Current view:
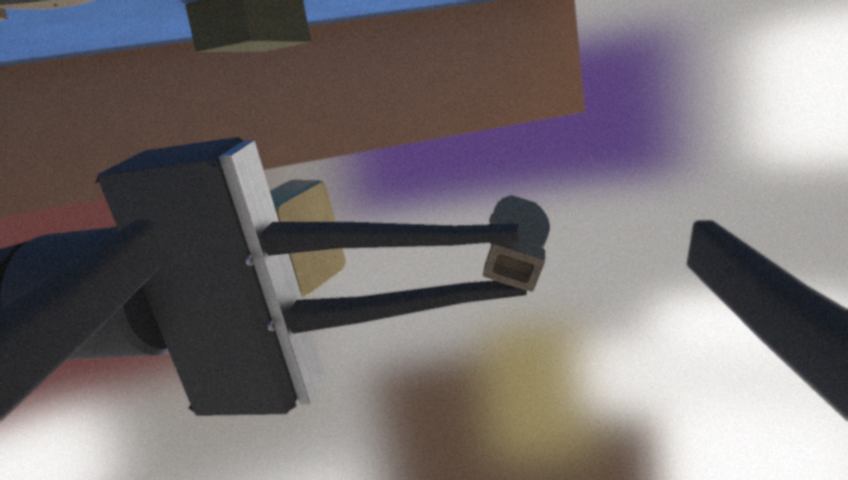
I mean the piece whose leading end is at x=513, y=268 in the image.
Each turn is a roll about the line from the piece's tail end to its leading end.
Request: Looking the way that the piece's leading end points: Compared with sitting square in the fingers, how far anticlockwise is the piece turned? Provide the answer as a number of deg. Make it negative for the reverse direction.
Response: 25
